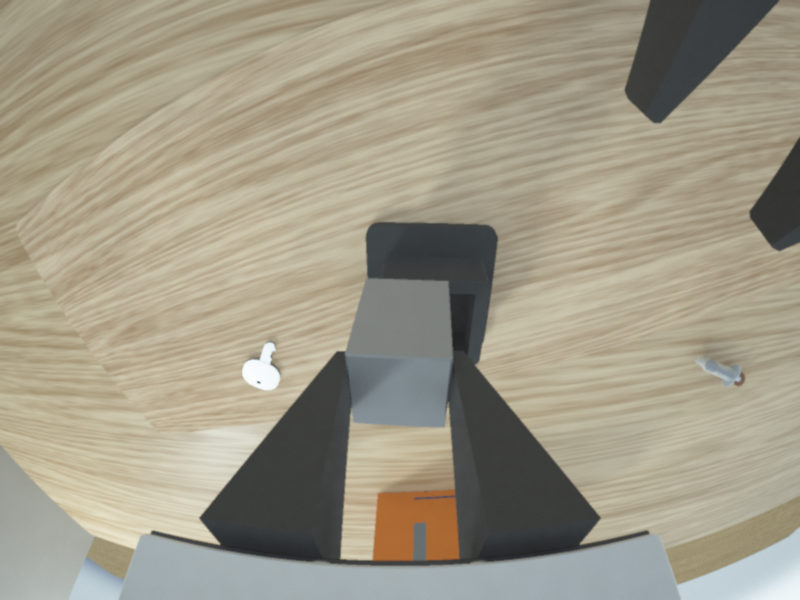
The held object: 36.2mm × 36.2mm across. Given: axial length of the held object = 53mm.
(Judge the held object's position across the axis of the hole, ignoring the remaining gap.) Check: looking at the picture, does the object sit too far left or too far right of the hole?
Too far left
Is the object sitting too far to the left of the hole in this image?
Yes
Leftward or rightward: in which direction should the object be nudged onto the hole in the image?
Rightward
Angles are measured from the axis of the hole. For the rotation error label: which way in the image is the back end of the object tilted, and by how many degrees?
Left, 2°
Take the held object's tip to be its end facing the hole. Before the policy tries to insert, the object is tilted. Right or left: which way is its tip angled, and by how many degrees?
Right, 2 degrees
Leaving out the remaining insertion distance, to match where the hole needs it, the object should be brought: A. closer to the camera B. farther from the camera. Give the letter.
B
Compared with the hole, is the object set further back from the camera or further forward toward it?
Further forward
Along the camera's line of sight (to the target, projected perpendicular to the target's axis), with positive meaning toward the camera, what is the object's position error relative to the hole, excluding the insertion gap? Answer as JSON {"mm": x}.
{"mm": 13}
